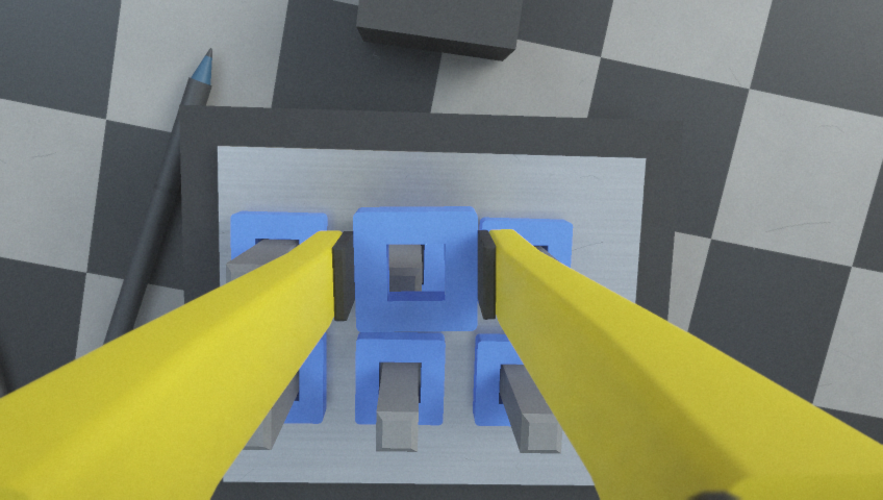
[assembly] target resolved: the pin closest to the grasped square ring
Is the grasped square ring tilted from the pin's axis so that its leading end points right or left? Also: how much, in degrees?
Right, 1.1°
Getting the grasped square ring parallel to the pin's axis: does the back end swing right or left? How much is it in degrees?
Right, 1.1°
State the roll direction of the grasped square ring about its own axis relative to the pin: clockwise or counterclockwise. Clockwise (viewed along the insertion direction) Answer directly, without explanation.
Counterclockwise
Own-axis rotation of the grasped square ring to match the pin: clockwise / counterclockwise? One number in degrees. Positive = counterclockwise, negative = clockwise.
-2.1
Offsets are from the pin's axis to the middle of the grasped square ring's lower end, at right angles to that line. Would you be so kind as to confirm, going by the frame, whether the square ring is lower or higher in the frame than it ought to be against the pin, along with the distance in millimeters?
Higher, 7 mm
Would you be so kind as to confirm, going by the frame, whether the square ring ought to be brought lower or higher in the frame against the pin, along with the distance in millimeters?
Lower, 7 mm
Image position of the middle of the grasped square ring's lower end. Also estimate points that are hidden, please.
x=416, y=264
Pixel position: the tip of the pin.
x=399, y=290
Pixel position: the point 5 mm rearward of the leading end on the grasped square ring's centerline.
x=416, y=269
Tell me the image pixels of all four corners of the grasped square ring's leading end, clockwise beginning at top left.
x=356, y=207, x=475, y=206, x=474, y=319, x=360, y=321
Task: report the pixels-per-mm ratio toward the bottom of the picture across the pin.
4.4
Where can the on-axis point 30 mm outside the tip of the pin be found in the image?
x=396, y=324
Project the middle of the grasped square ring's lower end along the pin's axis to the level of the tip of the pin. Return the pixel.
x=416, y=259
